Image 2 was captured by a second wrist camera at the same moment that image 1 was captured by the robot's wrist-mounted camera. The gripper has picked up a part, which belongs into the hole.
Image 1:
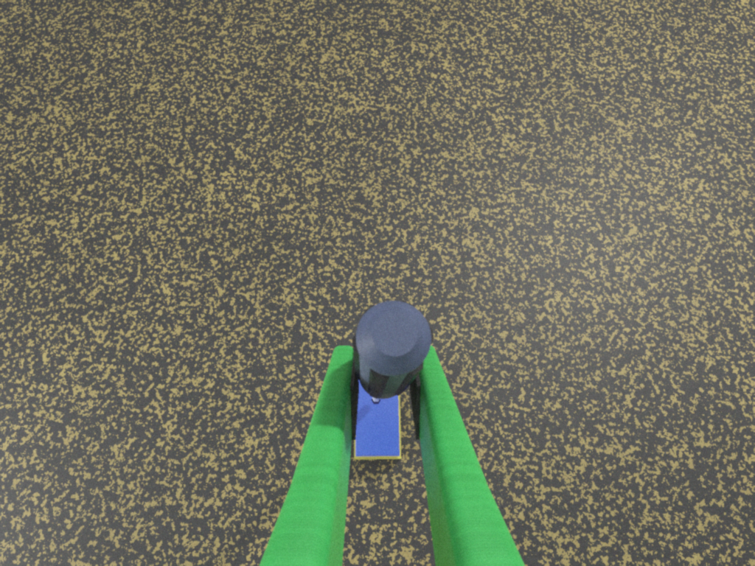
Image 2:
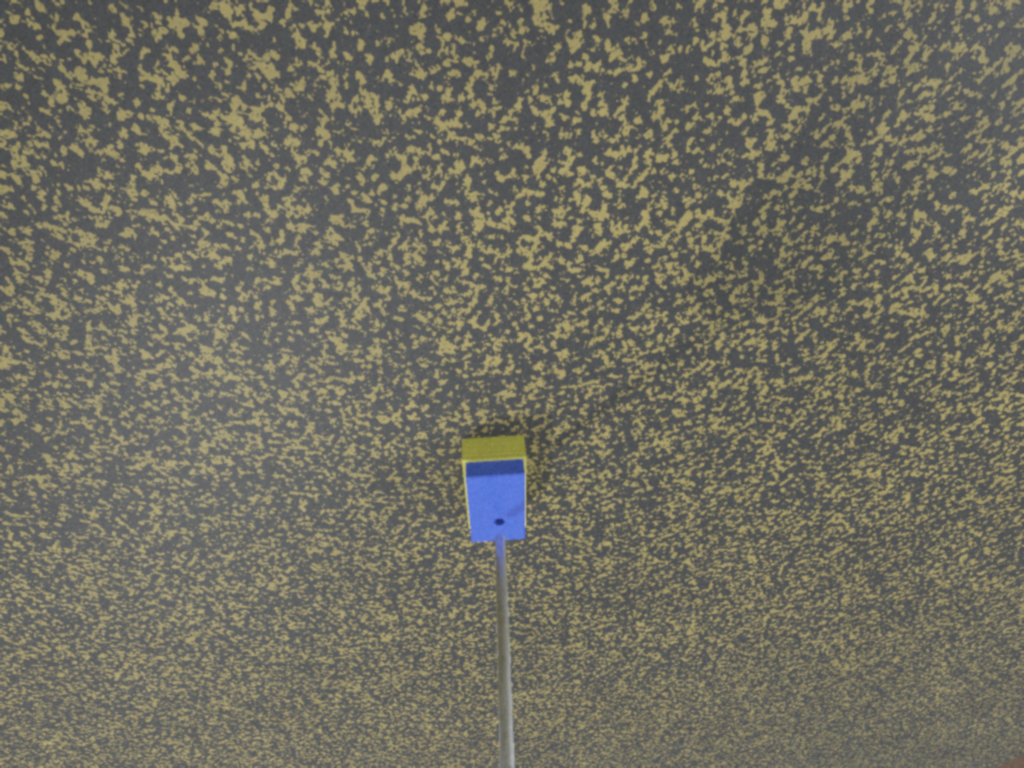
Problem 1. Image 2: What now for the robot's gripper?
Tilt the part's tail end 3° to the far side, pivoting on its leading end. Then guide it straight in.
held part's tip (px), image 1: [376, 398]
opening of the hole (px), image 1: [376, 399]
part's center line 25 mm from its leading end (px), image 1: [377, 392]
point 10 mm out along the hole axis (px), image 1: [375, 396]
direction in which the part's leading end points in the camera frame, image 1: [-0.03, 0.31, 0.95]
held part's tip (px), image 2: [499, 536]
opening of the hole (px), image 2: [499, 522]
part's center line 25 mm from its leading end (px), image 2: [501, 600]
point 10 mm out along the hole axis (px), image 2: [500, 545]
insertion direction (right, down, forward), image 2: [-0.07, -0.64, 0.76]
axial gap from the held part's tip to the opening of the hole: 6.2 mm
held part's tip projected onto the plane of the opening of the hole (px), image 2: [498, 521]
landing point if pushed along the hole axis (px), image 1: [376, 399]
